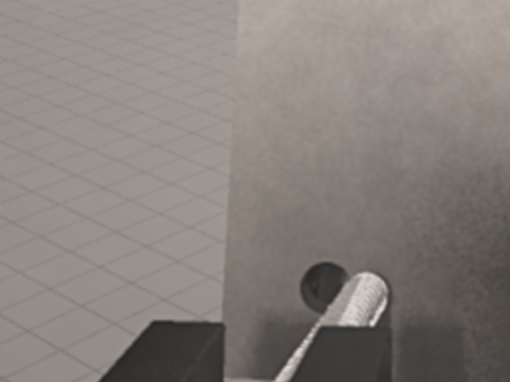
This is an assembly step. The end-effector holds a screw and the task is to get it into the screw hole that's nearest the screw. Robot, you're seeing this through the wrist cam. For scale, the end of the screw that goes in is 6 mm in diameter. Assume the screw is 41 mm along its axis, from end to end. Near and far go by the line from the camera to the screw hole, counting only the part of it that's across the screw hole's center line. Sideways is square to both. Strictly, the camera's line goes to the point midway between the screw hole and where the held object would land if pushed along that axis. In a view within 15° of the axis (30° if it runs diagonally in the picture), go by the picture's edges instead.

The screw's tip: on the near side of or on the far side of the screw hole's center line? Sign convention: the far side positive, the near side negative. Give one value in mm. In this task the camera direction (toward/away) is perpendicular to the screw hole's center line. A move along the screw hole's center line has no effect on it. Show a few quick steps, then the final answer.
Leading end at (365, 295), screw hole at (326, 288)
Gap along the axis ≈ 3.3 mm
Pushed straight in, it lands at (372, 282)
Its miss has a component of 27.3 px to the near side
Scale that way ≈ 7.55 px/mm
Offset = 27.3 / 7.55 = 3.6 mm
=> -3.6

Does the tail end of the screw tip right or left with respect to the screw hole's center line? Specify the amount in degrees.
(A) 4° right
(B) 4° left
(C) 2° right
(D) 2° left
B

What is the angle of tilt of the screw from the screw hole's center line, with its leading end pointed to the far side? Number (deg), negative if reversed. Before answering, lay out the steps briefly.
If it were straight, the screw would be seen about 31° from end-on
It's seen about 25° from end-on
Its tail end leans 31 - 25 = 6° to the near side, so its leading end points to the far side
=> +6

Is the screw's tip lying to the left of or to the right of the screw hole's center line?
Right
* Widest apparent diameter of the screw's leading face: 47 px
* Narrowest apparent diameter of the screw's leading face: 44 px
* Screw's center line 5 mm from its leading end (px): (354, 312)
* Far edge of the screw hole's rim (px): (313, 311)
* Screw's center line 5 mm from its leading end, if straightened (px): (354, 317)
